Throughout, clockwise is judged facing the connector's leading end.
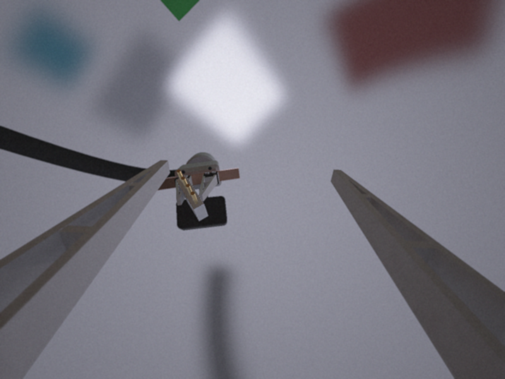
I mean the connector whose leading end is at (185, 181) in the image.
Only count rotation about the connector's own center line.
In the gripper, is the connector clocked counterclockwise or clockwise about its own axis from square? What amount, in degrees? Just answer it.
Counterclockwise, 23.1°

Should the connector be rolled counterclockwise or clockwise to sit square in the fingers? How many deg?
Clockwise, 23.1°
